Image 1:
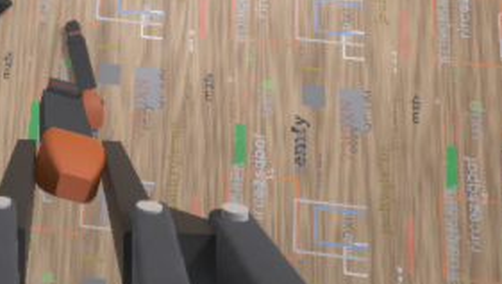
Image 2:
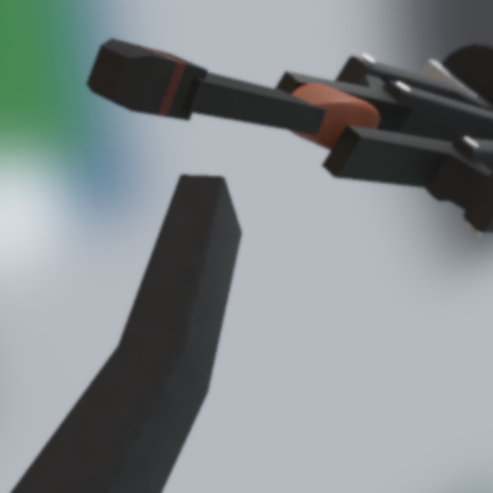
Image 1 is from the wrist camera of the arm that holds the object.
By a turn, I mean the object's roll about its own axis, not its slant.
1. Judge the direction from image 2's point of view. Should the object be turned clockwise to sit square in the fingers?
yes
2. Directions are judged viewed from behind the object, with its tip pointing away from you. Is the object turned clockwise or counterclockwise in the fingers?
clockwise
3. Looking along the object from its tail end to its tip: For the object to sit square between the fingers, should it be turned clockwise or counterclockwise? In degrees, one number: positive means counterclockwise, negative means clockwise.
+15.2
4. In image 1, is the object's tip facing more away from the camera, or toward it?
away
